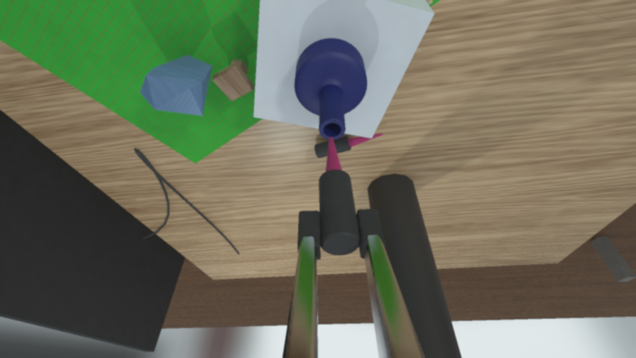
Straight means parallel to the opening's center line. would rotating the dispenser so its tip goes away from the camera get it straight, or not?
no
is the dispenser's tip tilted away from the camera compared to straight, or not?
yes
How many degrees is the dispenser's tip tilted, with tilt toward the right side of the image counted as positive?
-2°
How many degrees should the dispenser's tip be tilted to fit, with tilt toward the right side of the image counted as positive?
2°
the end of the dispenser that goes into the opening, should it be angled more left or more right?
right
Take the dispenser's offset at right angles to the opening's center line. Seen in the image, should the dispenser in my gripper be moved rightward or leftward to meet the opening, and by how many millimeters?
Rightward, 1.1 mm
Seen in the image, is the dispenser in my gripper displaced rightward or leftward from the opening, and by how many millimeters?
Leftward, 1.1 mm
